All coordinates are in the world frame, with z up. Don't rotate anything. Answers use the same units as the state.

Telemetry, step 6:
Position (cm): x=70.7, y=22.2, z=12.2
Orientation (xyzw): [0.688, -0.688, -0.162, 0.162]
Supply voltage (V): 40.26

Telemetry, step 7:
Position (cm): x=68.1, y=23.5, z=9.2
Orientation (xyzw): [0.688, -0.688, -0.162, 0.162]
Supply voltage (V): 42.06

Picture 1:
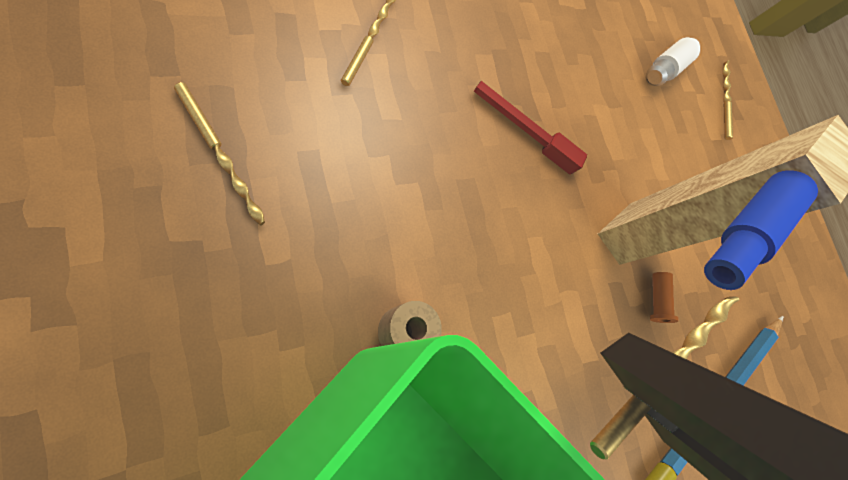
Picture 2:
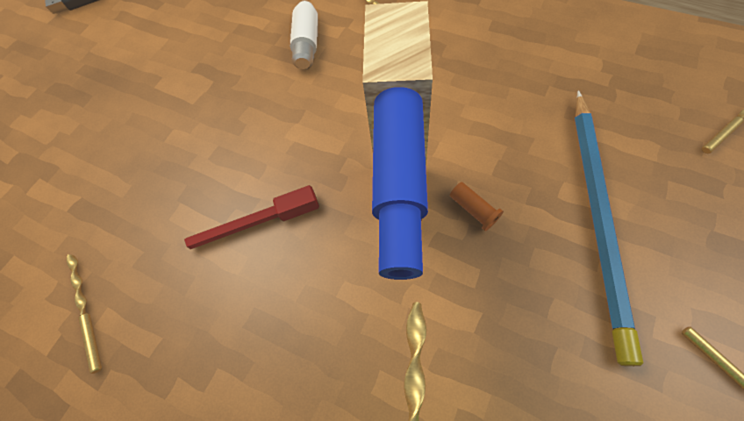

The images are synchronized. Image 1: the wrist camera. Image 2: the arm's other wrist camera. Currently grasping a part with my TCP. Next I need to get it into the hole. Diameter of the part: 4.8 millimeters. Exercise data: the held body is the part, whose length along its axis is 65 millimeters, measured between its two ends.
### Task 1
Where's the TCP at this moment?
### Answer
x=68.1, y=23.5, z=9.2
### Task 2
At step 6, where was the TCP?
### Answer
x=70.7, y=22.2, z=12.2
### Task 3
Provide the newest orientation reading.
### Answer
[0.688, -0.688, -0.162, 0.162]
